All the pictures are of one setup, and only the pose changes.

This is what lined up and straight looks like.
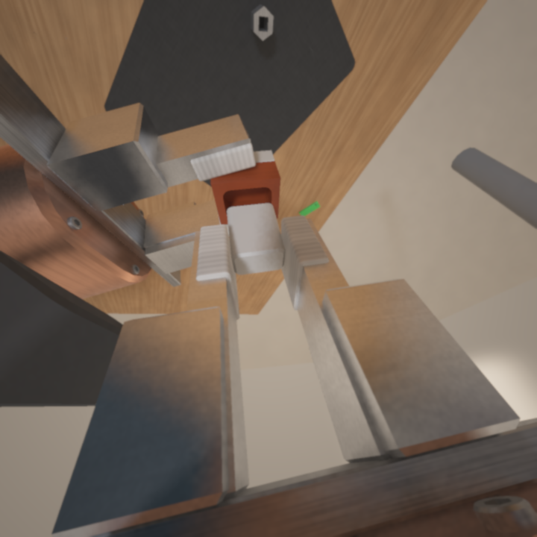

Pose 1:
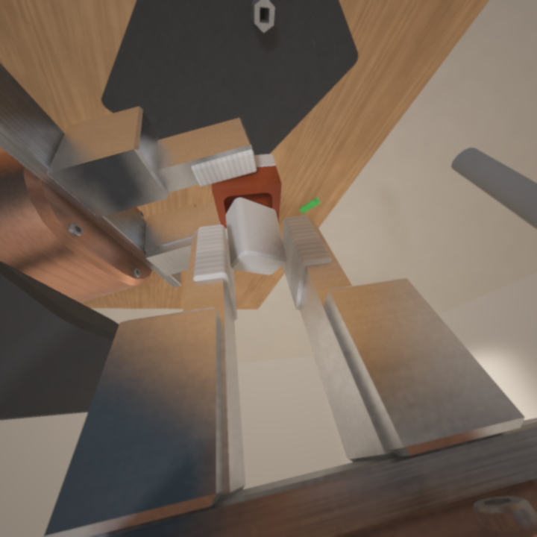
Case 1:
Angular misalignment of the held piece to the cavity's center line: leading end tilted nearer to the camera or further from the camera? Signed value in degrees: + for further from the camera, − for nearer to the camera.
-4
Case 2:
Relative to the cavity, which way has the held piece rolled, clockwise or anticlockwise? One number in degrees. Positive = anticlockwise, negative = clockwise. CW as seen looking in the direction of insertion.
-31
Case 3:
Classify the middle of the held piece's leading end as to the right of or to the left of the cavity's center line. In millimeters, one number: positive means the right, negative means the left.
0
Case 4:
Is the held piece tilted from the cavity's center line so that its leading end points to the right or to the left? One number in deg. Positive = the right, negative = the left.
1
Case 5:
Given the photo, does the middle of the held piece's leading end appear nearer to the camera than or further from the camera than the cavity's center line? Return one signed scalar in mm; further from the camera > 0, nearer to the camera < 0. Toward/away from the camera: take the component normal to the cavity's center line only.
-3
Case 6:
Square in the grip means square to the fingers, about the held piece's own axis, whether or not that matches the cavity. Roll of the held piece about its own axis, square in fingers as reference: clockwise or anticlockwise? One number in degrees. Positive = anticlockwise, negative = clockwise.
-31
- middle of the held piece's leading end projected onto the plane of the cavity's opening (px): [249, 202]
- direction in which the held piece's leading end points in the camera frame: [-0.16, -0.88, 0.44]

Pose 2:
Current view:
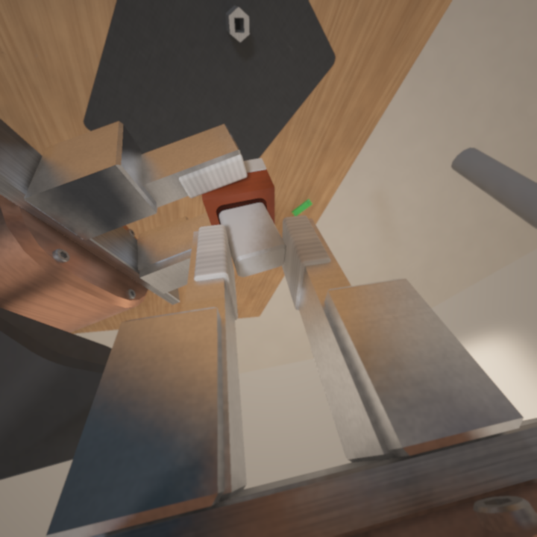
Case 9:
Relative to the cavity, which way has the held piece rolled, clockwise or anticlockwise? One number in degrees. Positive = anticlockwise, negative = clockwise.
-2
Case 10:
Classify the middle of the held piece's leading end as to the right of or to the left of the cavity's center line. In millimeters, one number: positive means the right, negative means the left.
0
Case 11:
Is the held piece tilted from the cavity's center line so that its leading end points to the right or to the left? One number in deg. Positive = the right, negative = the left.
-5
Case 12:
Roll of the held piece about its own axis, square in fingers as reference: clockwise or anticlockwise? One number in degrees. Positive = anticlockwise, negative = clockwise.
0
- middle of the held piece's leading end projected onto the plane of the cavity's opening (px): [242, 215]
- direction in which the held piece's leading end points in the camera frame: [-0.35, -0.79, 0.51]

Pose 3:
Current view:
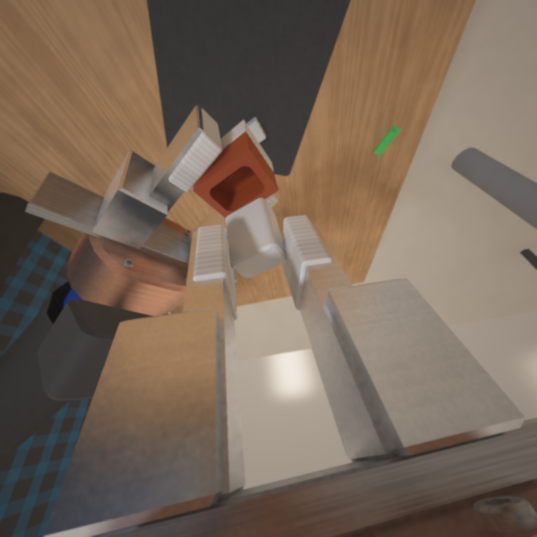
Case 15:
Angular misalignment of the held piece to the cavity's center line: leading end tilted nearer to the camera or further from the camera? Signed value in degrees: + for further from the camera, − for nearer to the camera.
2
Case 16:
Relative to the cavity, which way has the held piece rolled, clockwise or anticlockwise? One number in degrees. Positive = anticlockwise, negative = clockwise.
-5
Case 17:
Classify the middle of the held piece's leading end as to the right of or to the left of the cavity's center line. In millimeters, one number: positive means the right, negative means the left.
4
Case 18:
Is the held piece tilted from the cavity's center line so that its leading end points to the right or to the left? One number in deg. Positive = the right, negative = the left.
-2
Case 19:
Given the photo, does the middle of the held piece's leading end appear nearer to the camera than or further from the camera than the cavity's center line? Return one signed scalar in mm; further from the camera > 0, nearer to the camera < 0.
7
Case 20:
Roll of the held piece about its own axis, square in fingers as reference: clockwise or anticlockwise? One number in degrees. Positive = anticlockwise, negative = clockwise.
28
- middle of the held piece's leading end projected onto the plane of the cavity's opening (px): [248, 202]
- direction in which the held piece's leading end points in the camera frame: [-0.18, -0.83, 0.53]

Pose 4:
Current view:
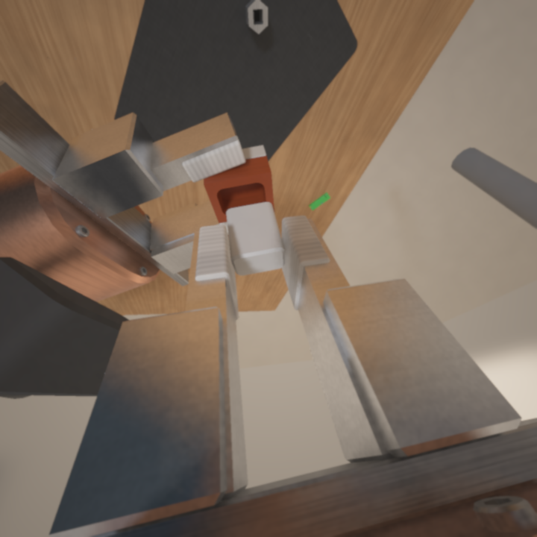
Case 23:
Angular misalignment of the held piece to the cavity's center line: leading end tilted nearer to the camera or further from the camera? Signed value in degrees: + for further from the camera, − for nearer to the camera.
0
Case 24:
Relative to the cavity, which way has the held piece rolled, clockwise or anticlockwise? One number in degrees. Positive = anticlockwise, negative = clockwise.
0
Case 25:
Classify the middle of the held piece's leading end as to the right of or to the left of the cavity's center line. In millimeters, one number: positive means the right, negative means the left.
2
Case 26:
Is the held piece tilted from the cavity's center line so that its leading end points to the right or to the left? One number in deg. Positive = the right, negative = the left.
0
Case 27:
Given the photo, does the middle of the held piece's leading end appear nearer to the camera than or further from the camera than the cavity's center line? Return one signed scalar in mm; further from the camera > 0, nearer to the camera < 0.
0
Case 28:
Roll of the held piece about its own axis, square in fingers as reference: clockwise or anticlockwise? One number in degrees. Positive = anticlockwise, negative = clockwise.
5
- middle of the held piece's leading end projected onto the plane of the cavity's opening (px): [247, 199]
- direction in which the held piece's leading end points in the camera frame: [-0.17, -0.83, 0.53]
